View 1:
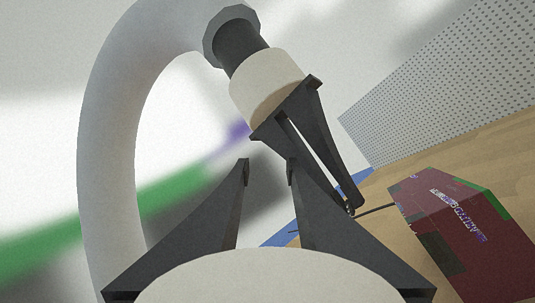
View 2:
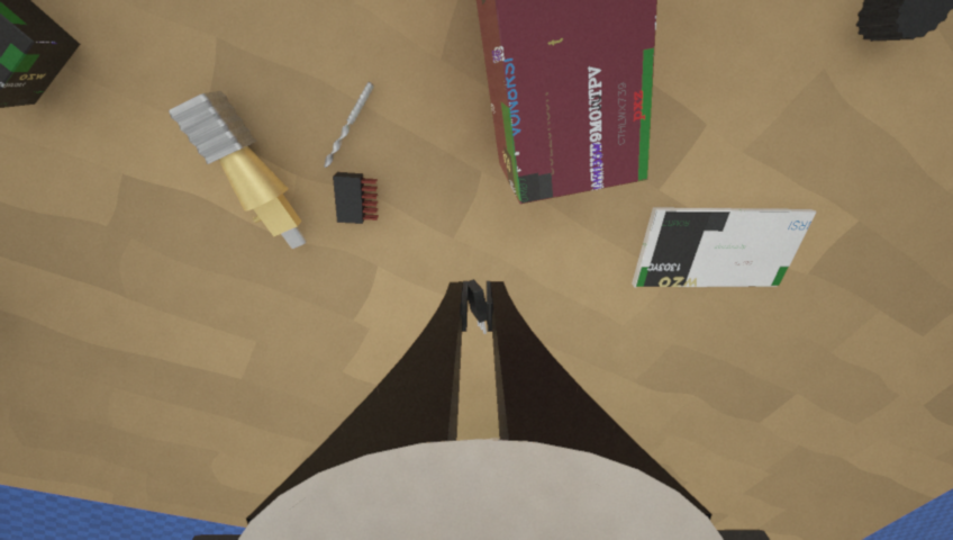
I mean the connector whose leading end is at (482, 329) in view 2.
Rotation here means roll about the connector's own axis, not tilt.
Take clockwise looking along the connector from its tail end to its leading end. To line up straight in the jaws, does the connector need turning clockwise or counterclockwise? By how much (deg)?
Clockwise, 19.9°
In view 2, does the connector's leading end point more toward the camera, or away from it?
Away
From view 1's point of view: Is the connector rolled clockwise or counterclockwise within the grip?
Clockwise
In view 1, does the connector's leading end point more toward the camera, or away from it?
Toward
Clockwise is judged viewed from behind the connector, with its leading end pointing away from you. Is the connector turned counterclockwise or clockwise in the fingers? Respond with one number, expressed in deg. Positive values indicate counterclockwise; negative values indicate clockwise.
19.9
